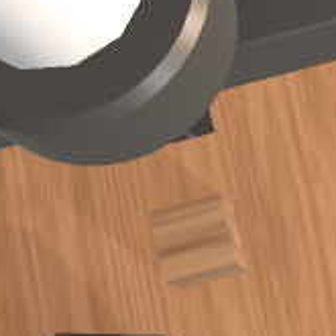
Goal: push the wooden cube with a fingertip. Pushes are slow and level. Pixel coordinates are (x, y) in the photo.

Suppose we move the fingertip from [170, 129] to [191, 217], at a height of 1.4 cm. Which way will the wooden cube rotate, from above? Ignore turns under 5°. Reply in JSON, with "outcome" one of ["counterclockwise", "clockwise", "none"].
{"outcome": "none"}
